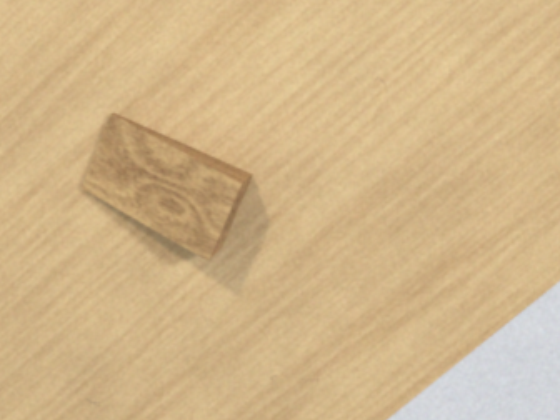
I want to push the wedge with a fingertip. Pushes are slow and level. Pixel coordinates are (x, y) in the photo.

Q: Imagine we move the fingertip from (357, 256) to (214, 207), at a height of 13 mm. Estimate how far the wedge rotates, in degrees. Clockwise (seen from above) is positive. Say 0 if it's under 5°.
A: 0
